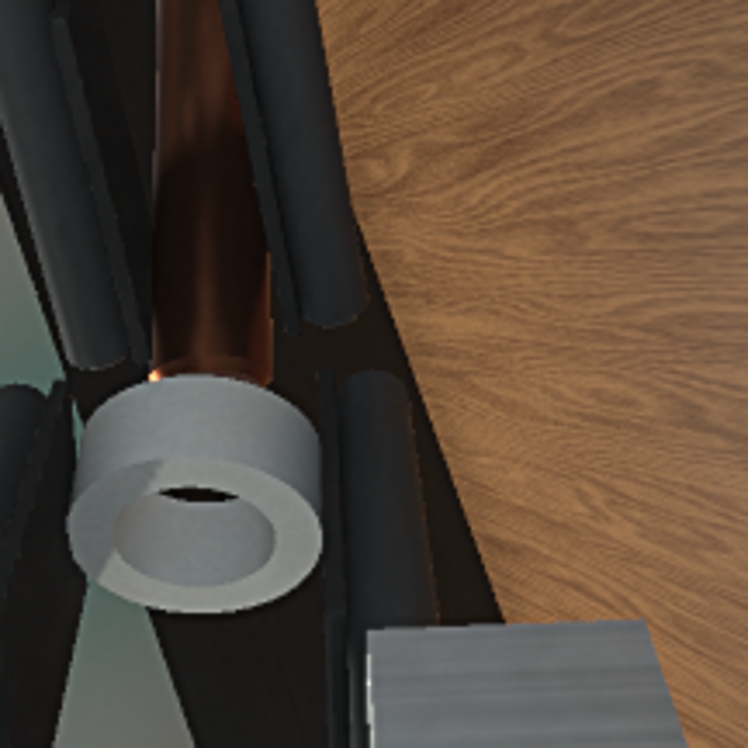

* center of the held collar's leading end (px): (201, 454)
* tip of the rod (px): (211, 388)
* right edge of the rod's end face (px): (261, 387)
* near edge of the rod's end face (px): (211, 370)
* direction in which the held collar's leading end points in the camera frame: [0.00, -0.59, 0.80]
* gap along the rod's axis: 6.3 mm
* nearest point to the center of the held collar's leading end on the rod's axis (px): (211, 459)
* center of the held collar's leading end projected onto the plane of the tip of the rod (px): (201, 383)
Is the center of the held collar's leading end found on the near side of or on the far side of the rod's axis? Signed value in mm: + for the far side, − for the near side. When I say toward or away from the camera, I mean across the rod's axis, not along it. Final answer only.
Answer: -1.3
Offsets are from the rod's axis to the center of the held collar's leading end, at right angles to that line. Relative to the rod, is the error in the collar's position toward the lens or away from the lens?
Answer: Toward the lens
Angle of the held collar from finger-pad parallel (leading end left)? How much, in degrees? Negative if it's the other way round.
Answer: -2
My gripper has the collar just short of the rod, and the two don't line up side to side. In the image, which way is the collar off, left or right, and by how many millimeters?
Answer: Left, 0.8 mm
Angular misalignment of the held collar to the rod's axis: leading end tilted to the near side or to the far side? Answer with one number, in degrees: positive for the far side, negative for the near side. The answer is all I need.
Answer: 20
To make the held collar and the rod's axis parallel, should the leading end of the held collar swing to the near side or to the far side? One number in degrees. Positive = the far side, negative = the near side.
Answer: -20
